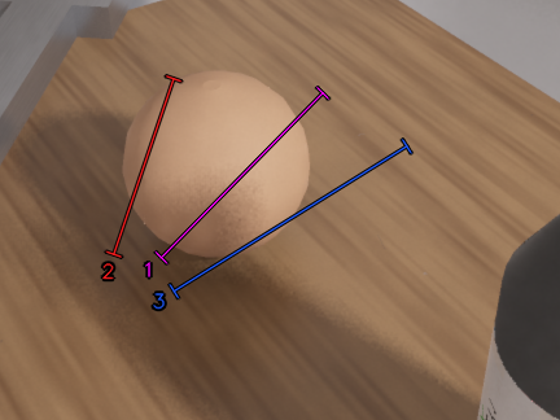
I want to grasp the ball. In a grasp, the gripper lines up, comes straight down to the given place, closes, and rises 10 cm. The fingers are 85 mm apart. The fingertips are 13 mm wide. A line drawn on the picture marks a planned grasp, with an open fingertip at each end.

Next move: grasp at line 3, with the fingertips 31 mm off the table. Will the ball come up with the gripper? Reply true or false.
false
